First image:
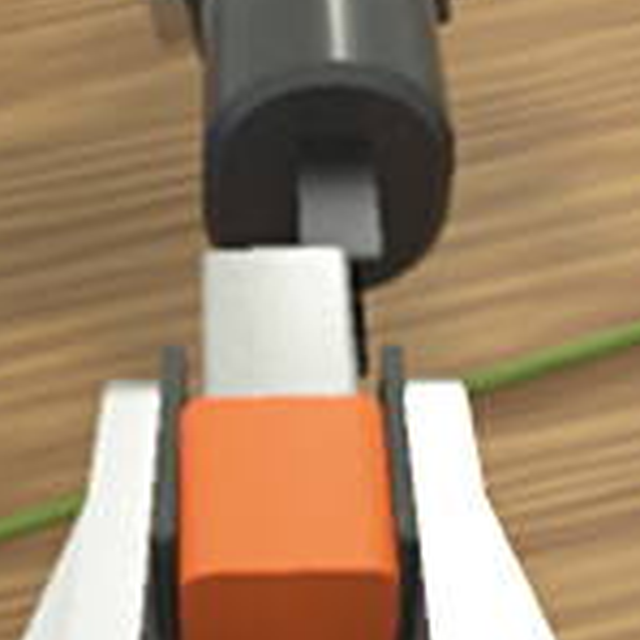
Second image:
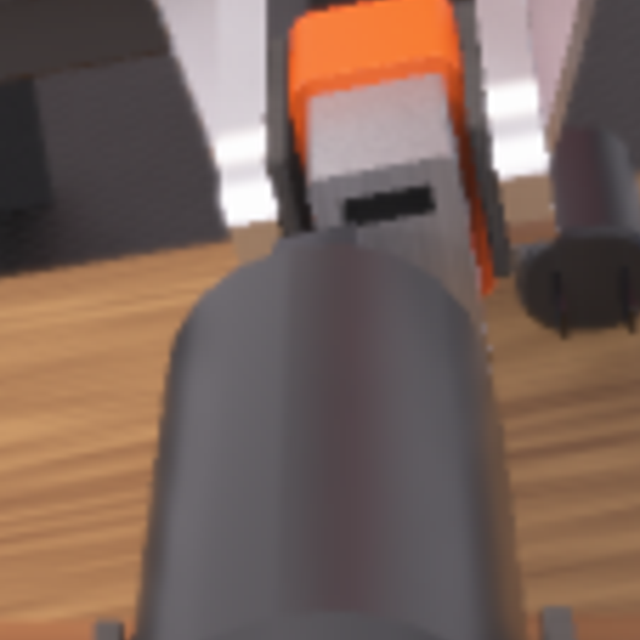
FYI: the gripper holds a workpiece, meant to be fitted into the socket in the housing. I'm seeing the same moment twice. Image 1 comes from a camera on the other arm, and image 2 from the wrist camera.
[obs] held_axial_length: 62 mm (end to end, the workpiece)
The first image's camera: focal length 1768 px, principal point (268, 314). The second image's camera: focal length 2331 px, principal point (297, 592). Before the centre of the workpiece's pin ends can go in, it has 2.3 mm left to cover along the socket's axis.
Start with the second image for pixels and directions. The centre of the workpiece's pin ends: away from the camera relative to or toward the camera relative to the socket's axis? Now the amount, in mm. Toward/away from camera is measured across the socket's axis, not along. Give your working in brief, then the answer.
The second image: leading end at (336, 312), socket at (401, 281)
The first image: leading end at (336, 319), socket at (274, 337)
Let g be the gap along the axis, d the offset away from the second image's camera, and s the offset to the right in the second image
s ≈ -5.0 mm
In the second image it looks 1.9 mm out along the axis: 0.43 g + 0.9 d + 0.03 s = 1.9
In the first image it looks 1.2 mm out along the axis: 0.71 g - 0.7 d - 0.08 s = 1.2
Solving: g = 2.3 mm, d = 1.2 mm
Final answer: 1.2 mm away

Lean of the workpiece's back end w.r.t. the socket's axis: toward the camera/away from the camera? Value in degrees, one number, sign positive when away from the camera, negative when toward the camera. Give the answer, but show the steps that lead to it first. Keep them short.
If it were straight, the workpiece would be seen about 26° from end-on
It's seen about 27° from end-on
Its back end leans 27 - 26 = 1° away from the camera, so its leading end points toward the camera
Final answer: +1

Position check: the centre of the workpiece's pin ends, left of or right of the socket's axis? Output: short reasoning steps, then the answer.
Leading end at (336, 312), socket at (401, 281)
Gap along the axis ≈ 2.3 mm
Pushed straight in, it lands at (336, 299)
Its miss has a component of 65.8 px left
Scale that way ≈ 13.05 px/mm
Offset = 65.8 / 13.05 = 5.0 mm
Final answer: Left

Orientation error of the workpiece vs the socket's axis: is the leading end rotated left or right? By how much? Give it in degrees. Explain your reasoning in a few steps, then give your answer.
Leading end at (336, 312)
30 mm back along its center line: (336, 520)
If it were straight, that would be at (341, 518)
The difference has a component of 4.2 px left
At about 15.31 px/mm, that's 4.2 / 15.31 = 0.3 mm
Its back end leans asin(0.3 / 30) = 1° that way, so its leading end points right
Final answer: 1° right
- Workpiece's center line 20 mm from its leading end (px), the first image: (326, 167)
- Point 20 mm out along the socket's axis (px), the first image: (267, 180)
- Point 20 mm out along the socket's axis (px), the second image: (411, 407)
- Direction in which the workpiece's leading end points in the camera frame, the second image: [0.01, -0.55, 0.83]
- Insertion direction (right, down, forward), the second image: [0.01, -0.55, 0.84]
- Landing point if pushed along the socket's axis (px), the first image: (338, 339)
